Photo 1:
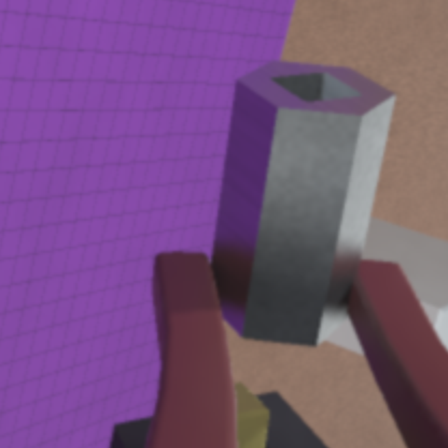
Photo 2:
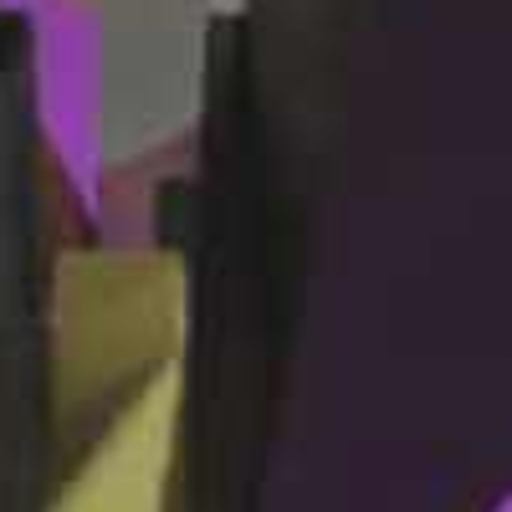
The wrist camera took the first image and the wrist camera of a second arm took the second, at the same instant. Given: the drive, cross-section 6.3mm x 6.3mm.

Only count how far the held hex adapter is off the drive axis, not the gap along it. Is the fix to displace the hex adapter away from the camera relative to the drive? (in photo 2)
No
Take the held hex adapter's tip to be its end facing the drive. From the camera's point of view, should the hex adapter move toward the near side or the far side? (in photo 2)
Toward the near side.
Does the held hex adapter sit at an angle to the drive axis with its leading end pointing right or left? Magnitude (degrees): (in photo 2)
0.0°
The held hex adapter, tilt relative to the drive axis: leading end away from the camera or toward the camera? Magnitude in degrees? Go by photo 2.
2.2° away
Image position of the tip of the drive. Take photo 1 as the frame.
(231, 398)
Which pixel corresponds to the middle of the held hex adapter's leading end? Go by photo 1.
(276, 311)
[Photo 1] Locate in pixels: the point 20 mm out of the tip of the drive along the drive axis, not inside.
(253, 236)
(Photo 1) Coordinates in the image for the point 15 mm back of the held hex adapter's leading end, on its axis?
(297, 188)
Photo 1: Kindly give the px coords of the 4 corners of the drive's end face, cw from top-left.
(198, 390), (240, 381), (265, 407), (222, 416)
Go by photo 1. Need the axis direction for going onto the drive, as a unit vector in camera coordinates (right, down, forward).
[-0.03, 0.89, 0.45]
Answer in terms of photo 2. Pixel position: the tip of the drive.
(118, 293)
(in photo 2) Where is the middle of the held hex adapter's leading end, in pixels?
(212, 225)
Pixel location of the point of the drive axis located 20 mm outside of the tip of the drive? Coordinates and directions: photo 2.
(119, 107)
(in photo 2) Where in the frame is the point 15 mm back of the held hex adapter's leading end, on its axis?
(202, 93)
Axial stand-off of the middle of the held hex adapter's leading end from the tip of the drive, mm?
9 mm
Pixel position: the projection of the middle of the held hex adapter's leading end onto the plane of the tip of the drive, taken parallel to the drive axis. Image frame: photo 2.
(219, 321)
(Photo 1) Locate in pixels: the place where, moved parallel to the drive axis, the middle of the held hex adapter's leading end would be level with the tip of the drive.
(265, 381)
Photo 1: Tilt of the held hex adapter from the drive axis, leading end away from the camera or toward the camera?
away
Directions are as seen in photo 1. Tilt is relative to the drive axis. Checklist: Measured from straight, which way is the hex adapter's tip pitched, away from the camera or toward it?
The tip is pitched 1.9° away from the camera.
